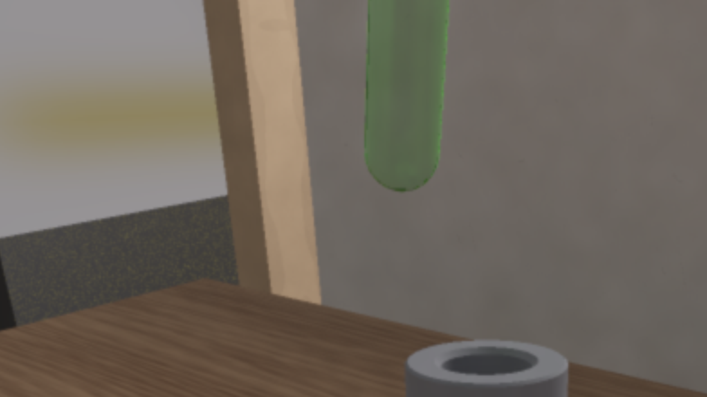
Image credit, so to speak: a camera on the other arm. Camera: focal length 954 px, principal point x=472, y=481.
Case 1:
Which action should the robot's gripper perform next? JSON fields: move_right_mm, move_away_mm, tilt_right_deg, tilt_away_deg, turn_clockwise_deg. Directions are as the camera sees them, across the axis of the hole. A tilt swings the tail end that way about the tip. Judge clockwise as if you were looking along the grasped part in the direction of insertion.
{"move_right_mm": 10.8, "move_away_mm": -3.3, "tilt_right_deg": -5, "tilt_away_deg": 7, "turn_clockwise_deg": 0}
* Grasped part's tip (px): x=400, y=190
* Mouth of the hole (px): x=486, y=360
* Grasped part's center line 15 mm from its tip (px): x=406, y=62
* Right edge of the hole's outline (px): x=532, y=359
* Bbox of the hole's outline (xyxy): [440, 348, 531, 373]
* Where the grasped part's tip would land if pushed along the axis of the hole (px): x=405, y=354
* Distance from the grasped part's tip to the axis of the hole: 11.3 mm
